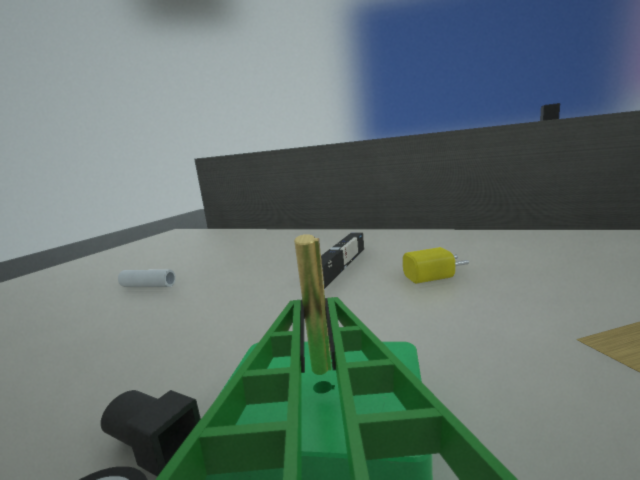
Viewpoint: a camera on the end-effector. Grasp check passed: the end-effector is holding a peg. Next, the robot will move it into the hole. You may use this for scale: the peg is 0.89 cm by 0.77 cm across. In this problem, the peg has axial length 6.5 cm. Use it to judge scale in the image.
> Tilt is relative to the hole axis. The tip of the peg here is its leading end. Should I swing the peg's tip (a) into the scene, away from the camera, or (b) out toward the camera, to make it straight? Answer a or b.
b

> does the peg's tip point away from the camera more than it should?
yes

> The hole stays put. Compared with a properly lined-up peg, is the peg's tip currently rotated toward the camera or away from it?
The tip is rotated 13° away from the camera.
